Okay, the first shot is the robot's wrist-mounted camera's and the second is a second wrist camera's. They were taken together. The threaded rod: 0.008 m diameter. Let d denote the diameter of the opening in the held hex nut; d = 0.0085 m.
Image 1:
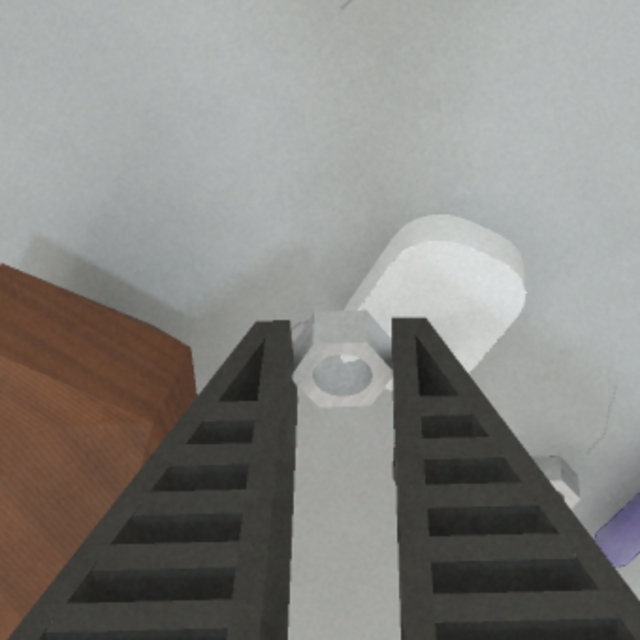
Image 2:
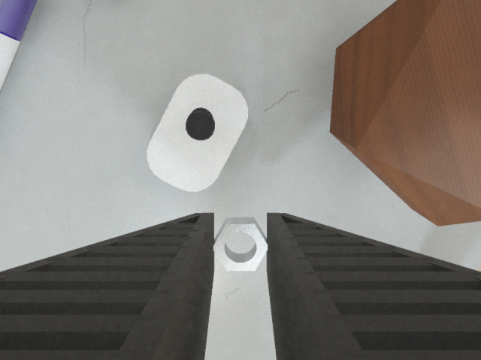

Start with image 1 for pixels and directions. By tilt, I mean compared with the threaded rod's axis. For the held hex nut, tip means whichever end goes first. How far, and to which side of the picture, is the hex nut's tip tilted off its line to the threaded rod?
5° to the left
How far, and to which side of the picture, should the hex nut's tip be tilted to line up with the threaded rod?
5° to the right
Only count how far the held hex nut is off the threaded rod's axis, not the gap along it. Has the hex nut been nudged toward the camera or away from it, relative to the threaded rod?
Toward it
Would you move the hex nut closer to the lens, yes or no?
No
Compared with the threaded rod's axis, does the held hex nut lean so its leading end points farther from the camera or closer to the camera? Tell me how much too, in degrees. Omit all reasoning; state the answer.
0 deg
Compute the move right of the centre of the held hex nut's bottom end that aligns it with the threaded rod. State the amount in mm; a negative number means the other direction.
13
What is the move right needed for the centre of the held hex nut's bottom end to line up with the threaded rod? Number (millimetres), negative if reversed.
13
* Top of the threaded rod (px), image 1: (415, 477)
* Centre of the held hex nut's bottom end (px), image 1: (343, 341)
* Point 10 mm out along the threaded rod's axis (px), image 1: (412, 528)
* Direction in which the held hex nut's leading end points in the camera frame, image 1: [-0.01, -0.62, 0.78]
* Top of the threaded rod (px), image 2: (200, 126)
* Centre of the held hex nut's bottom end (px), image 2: (240, 239)
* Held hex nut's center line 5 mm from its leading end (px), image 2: (240, 245)
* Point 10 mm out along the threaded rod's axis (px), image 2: (199, 129)
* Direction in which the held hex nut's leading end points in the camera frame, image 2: [0.00, -0.20, 0.98]
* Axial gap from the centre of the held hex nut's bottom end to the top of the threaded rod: 1 mm
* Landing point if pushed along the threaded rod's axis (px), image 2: (240, 238)
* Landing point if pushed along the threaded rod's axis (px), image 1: (343, 338)
